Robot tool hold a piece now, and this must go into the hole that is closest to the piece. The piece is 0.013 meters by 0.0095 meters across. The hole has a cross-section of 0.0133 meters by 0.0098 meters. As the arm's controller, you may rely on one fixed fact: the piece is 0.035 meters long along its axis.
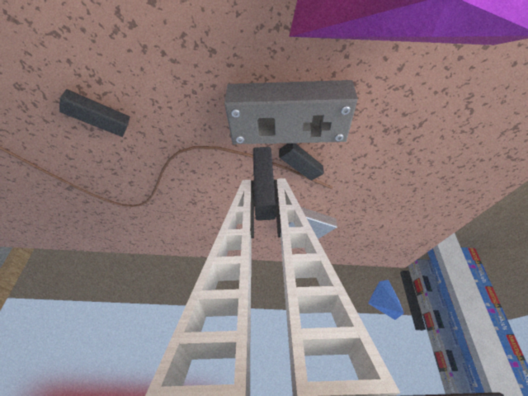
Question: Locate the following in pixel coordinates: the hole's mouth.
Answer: [266, 127]

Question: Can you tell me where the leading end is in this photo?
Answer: [262, 155]

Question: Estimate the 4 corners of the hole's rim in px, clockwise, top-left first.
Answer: [257, 118], [274, 118], [275, 136], [258, 136]

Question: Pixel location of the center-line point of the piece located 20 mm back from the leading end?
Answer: [263, 186]

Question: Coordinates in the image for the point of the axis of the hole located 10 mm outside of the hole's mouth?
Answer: [266, 140]

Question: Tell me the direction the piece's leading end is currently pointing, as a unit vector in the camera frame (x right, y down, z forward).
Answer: [-0.04, -0.82, 0.57]

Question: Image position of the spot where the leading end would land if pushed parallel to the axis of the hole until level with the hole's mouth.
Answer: [263, 127]

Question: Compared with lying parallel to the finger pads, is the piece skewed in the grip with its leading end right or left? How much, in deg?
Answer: 1.0° left

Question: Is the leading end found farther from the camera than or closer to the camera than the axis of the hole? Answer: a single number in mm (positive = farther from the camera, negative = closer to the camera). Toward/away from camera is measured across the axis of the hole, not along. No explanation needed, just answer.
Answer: -0.4

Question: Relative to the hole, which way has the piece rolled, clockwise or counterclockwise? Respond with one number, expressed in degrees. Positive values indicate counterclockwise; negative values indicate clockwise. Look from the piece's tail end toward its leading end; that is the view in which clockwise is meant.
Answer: -1.4
